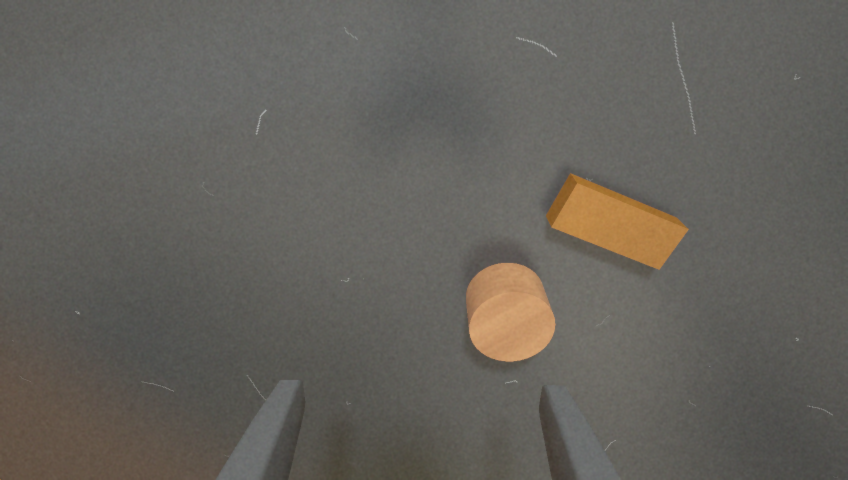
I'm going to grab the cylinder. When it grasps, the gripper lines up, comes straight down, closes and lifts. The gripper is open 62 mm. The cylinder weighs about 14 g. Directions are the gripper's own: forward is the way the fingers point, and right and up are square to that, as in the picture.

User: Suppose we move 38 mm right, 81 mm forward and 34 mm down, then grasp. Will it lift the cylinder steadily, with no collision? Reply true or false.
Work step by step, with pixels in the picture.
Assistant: Open fingertips: [440, 316] and [584, 319]
Their height above the table: 15 mm
Way in: clear.
The fingers overlap it by 9 mm from their tips.
Width at the pads: 35 mm
Once gripped, the pads press on it head-on.
Weight: about 14 g
Center of mass: [508, 311], 1 mm horizontally from the middle of where it's gripped
The pads can hold that.
Answer: true
